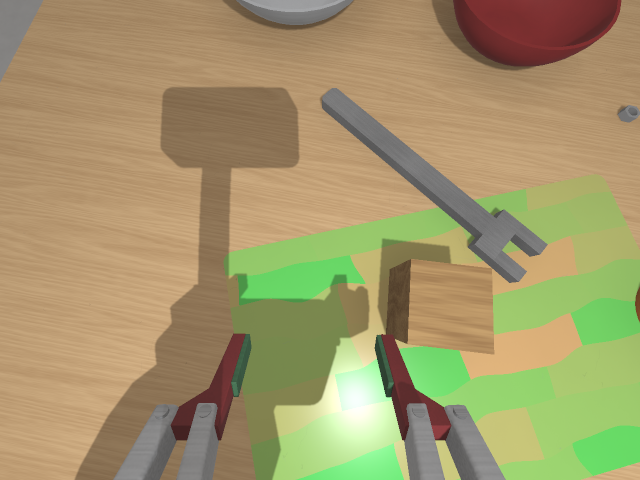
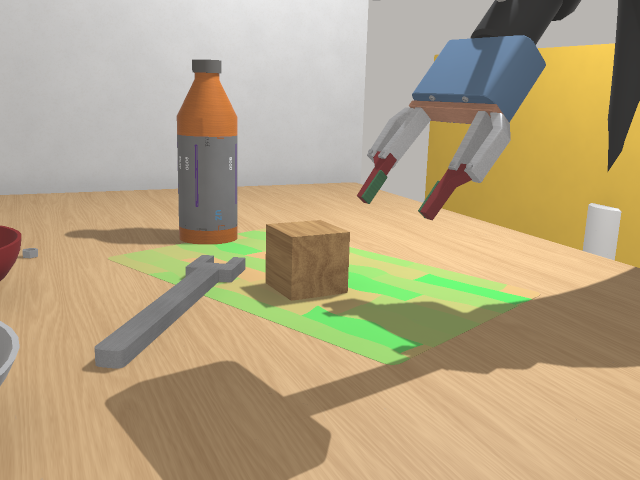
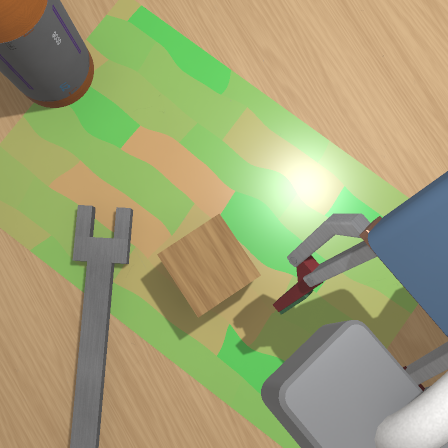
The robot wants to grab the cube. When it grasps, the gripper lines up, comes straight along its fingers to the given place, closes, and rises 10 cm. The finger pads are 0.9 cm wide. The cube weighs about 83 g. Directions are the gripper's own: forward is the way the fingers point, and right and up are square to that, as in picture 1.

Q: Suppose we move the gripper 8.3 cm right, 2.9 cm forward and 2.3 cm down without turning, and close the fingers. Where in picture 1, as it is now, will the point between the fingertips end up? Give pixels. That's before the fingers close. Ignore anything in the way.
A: (445, 332)

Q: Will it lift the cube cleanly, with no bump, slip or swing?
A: Yes.

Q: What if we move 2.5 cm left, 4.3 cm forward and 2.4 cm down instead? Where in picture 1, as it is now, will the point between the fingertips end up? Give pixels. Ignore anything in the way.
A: (275, 316)
